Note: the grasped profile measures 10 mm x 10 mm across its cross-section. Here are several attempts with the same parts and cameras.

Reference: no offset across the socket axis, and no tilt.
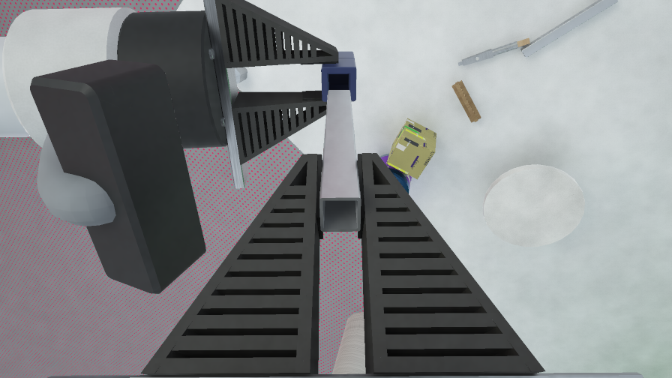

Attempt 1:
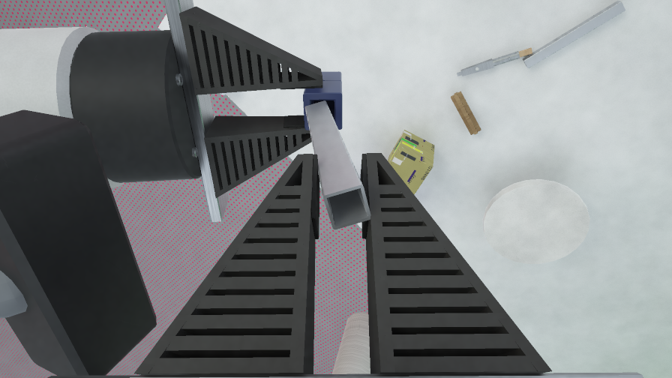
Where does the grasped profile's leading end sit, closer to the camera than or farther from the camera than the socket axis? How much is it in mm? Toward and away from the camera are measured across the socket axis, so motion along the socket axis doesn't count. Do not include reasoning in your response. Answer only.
Farther, 1 mm
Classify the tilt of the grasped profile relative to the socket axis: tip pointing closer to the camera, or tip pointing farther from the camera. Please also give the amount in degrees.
Farther, 6 degrees
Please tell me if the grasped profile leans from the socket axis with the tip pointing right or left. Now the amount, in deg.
Left, 6 degrees
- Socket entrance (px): [323, 112]
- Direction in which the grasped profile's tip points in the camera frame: [-0.12, -0.42, 0.90]

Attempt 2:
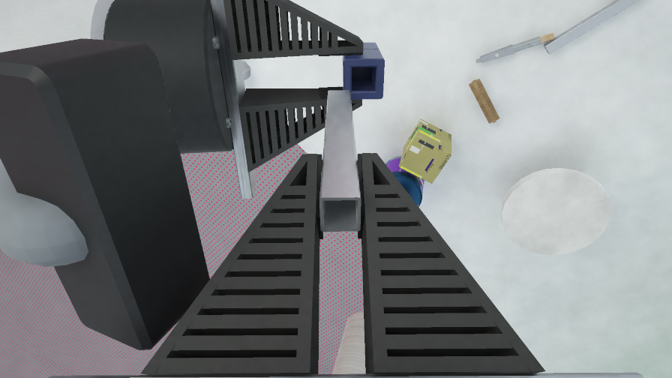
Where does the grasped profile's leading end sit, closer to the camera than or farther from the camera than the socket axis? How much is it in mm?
Farther, 8 mm
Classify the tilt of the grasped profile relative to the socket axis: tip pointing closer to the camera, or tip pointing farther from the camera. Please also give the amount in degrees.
0 degrees
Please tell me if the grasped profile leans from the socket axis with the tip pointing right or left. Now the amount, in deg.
0 degrees
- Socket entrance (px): [363, 79]
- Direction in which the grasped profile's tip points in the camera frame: [0.00, -0.50, 0.87]

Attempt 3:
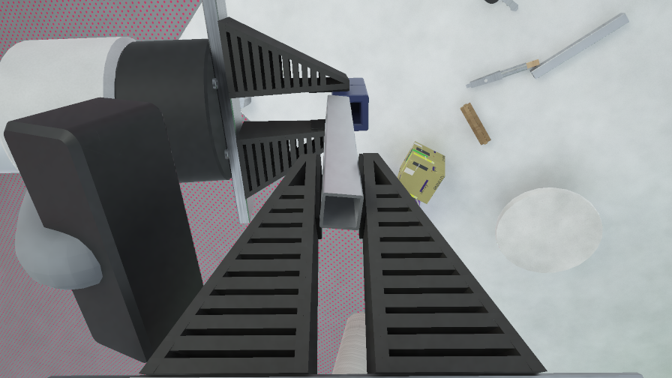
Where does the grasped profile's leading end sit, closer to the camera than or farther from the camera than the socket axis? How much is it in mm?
Closer, 6 mm
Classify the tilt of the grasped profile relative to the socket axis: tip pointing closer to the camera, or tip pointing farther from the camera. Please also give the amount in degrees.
Closer, 1 degree
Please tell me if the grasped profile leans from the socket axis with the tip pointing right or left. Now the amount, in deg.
Left, 1 degree
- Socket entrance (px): [350, 113]
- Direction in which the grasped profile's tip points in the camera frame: [-0.01, -0.47, 0.88]

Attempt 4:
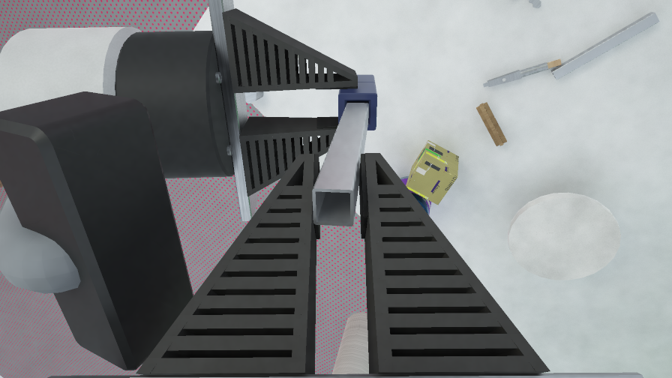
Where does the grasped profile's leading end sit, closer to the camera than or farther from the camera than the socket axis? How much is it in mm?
0 mm
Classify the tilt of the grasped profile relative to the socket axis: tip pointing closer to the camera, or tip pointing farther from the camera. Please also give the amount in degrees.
Farther, 3 degrees
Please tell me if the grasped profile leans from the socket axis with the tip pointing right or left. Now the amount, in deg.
Right, 4 degrees
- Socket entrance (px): [357, 112]
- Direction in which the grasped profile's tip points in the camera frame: [0.11, -0.42, 0.90]
